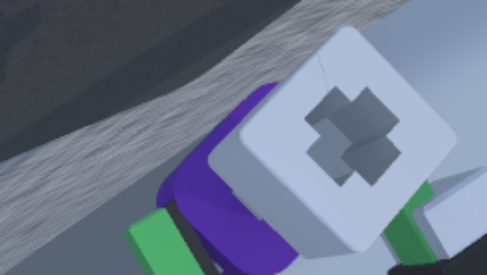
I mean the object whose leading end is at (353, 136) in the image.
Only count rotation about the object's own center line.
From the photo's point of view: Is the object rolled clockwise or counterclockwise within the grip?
Counterclockwise
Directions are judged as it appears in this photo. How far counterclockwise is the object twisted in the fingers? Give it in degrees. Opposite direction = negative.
16.0
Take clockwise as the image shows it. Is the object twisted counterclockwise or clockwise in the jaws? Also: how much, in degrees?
16.0° counterclockwise
